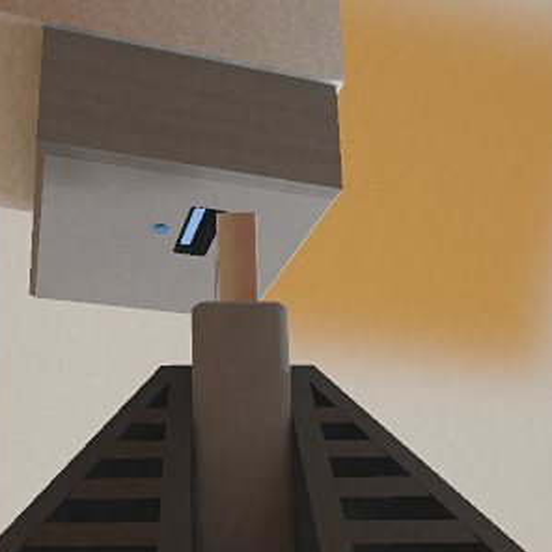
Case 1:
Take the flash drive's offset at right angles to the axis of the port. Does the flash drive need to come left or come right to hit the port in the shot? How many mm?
Left, 4.7 mm

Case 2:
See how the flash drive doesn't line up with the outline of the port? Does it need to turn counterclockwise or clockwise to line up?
clockwise

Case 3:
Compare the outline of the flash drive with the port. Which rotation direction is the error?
Counterclockwise

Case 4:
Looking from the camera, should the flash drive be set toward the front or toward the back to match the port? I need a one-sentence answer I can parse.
It should be set toward the back.

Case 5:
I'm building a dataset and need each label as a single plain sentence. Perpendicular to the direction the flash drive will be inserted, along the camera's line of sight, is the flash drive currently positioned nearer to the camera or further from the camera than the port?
It is positioned nearer to the camera.
